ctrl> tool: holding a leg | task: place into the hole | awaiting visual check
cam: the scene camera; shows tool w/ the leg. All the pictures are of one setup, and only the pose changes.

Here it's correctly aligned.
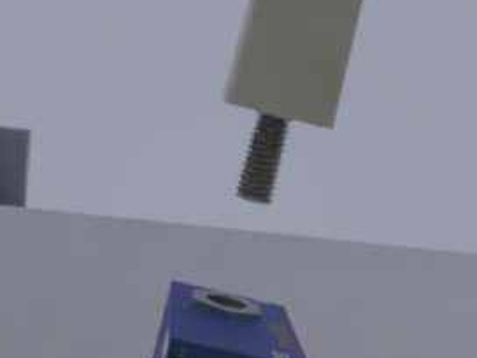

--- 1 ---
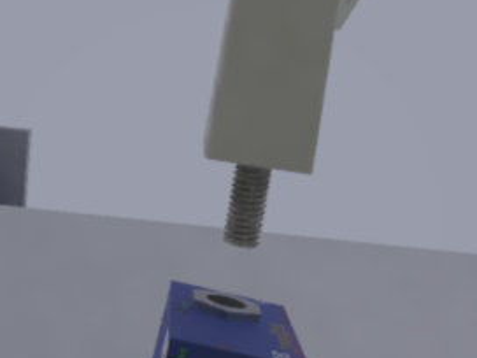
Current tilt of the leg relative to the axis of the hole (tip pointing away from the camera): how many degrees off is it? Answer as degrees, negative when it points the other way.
+5

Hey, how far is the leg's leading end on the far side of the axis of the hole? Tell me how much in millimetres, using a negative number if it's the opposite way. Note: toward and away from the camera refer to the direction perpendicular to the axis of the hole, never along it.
+0.2

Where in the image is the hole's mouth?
(226, 301)

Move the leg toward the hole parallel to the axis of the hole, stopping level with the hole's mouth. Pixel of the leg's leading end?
(225, 301)

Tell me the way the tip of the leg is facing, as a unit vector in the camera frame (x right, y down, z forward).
[-0.16, 0.96, 0.24]

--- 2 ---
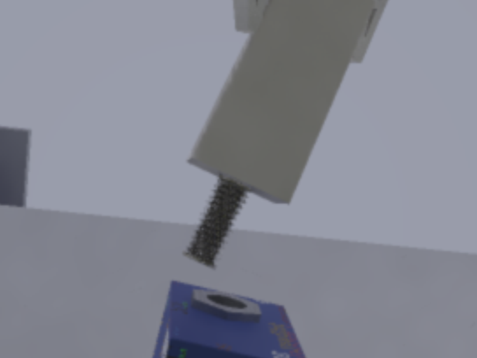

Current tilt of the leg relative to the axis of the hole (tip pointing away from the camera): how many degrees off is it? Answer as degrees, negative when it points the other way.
-10

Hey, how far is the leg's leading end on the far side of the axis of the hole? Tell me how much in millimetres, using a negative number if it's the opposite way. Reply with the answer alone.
-3.5

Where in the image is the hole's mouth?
(226, 301)

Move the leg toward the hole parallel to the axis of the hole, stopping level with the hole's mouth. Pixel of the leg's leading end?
(190, 295)

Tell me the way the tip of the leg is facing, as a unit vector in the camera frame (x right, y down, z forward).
[-0.42, 0.91, -0.01]

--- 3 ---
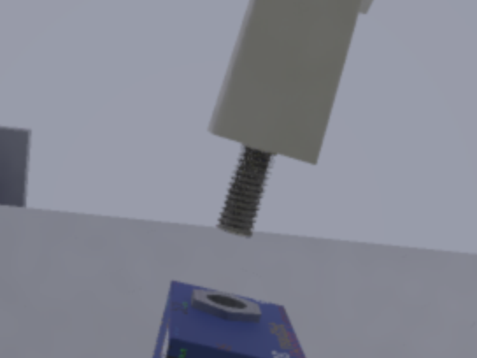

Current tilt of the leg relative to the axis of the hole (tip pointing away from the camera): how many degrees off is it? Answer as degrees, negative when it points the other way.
-3

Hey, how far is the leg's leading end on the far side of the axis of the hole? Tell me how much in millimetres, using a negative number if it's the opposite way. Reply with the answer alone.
-2.8

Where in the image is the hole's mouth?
(226, 301)

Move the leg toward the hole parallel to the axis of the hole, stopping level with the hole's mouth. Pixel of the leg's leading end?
(216, 301)

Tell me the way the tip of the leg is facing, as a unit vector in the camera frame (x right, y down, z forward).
[-0.29, 0.95, 0.12]

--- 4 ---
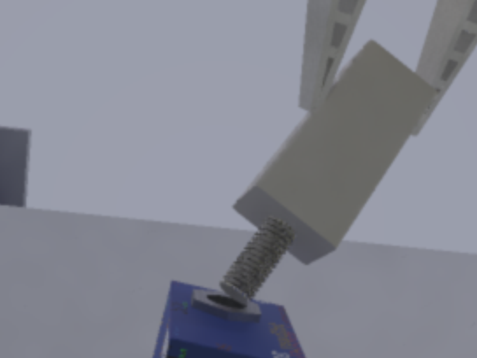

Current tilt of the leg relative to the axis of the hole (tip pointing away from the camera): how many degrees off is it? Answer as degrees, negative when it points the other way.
-28

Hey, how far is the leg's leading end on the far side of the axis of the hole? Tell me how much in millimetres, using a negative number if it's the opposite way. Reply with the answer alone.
-1.3

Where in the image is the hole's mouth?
(226, 301)

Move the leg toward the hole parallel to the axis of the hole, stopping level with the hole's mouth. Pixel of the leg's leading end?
(231, 303)

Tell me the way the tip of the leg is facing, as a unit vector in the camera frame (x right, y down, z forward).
[-0.57, 0.76, -0.29]

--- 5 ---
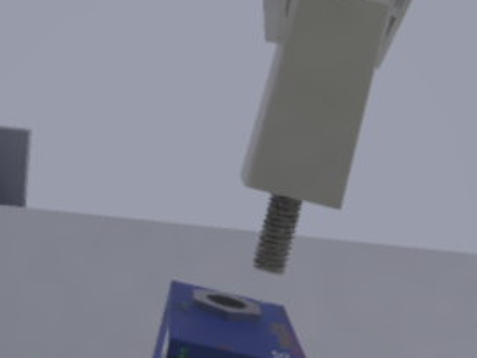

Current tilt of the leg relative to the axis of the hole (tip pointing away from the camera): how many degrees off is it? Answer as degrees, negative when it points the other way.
0

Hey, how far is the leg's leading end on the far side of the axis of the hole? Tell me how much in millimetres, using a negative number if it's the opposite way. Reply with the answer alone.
+20.9

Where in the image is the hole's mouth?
(226, 301)

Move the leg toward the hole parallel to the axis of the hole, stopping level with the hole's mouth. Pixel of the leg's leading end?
(261, 292)

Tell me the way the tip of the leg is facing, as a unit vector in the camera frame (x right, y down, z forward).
[-0.24, 0.96, 0.16]

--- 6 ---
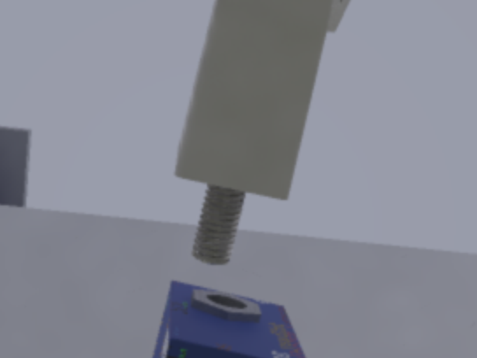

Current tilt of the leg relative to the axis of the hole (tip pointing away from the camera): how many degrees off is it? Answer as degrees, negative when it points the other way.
+11

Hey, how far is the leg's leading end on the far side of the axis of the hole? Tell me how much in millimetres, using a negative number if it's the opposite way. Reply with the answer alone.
-11.5

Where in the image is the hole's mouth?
(226, 301)

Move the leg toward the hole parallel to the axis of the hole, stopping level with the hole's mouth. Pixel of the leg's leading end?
(198, 305)

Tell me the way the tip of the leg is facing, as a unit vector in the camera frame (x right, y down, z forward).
[-0.22, 0.91, 0.34]

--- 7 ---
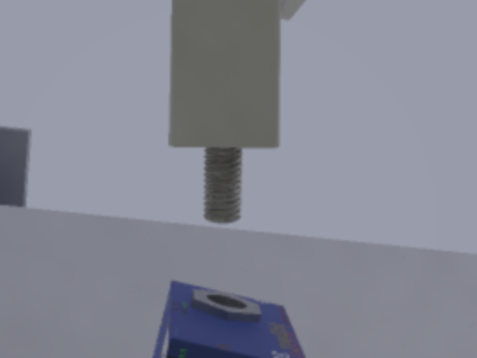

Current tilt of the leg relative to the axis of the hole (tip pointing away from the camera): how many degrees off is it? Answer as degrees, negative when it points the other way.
+12

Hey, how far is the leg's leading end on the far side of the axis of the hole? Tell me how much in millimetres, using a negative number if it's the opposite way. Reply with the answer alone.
+1.4

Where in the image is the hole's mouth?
(226, 301)

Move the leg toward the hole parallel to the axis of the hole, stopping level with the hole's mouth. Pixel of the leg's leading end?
(203, 294)

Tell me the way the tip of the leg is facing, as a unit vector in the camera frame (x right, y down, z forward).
[-0.01, 0.93, 0.36]
